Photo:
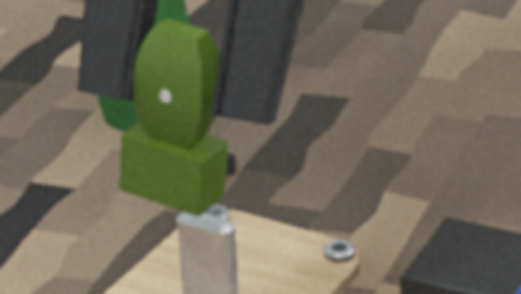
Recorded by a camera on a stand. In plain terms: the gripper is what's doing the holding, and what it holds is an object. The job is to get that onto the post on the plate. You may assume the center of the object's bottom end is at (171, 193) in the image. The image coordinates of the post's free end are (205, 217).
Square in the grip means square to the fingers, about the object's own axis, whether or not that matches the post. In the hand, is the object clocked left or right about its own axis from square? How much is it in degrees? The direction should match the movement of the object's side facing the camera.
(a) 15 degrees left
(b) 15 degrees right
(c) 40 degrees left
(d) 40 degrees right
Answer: a

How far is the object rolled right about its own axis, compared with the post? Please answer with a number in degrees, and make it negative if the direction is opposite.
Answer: 2

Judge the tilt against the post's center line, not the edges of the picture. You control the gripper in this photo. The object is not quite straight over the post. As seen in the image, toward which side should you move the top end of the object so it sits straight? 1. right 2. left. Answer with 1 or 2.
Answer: 2

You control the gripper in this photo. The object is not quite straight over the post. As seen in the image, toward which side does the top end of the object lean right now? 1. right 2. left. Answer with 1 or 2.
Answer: 1

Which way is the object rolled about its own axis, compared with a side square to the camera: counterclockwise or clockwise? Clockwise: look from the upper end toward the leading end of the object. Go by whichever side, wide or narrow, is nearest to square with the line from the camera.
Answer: Clockwise

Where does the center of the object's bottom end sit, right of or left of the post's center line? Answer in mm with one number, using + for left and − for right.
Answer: 6.3

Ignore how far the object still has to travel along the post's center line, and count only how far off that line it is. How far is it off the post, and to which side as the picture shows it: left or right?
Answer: 6.3 mm to the left

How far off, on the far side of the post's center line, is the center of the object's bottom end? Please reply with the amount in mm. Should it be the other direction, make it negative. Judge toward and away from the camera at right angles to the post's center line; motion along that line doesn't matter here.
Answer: -6.8

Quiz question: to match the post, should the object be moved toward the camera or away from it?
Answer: Away from it

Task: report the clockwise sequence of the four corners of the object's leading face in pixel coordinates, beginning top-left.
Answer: (117, 190), (145, 168), (225, 196), (199, 218)

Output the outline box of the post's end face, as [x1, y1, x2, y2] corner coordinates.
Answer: [182, 209, 228, 224]

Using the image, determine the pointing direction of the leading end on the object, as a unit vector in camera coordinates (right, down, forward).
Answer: [-0.06, 0.88, 0.47]

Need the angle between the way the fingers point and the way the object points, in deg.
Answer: 23

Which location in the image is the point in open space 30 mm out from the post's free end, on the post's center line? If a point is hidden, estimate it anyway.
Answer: (196, 85)

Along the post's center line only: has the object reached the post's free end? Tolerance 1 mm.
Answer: No

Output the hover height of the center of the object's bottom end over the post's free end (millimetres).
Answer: 10.3

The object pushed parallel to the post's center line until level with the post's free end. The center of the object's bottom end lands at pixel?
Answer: (175, 237)

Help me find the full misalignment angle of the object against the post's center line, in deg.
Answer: 7
